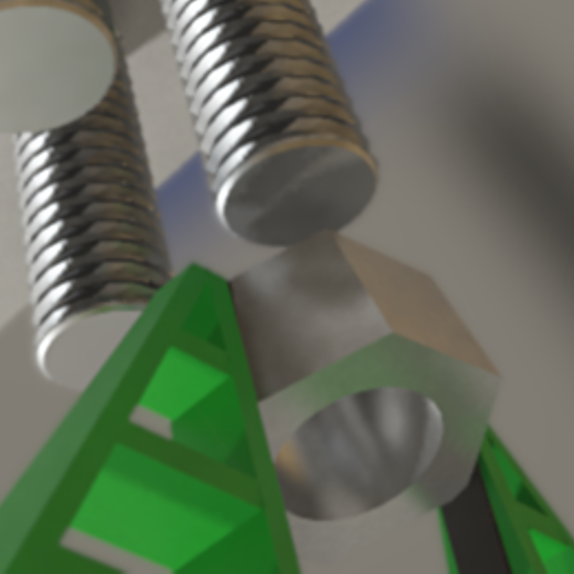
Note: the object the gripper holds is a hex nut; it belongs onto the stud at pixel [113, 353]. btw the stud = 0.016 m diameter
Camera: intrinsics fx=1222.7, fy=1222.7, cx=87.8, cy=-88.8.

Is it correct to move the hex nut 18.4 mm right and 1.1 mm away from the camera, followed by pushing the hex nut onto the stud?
No. That move goes the wrong way. Tilt the hex nut's back end 8.8° left and 9.3° away from the camera, pivoting on its leading end. Move the hex nut 18.4 mm left and 1.1 mm away from the camera. Then push it straight on.
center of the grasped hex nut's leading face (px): x=297, y=343
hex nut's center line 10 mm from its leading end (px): x=340, y=423
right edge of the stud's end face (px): x=181, y=337
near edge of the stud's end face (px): x=100, y=313
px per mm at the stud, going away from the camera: 5.5
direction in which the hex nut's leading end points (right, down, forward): [-0.25, -0.44, 0.86]
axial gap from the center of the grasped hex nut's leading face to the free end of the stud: 4.1 mm
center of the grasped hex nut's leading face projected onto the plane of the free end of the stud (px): x=287, y=307
